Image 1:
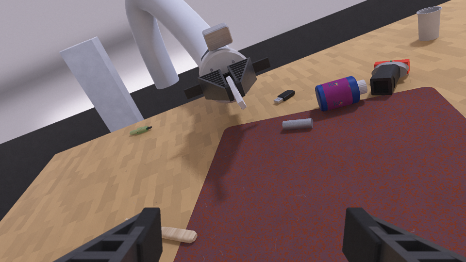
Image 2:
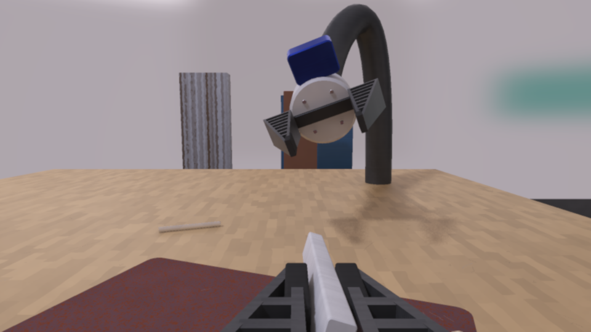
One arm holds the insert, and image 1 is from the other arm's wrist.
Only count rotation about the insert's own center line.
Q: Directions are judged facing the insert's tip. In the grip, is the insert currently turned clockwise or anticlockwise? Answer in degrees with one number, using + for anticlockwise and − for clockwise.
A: 16
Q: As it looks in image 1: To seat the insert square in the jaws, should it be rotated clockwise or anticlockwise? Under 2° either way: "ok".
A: clockwise
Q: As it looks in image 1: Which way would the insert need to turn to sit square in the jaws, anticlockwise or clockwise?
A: clockwise
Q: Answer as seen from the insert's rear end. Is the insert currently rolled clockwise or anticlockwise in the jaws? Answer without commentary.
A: clockwise
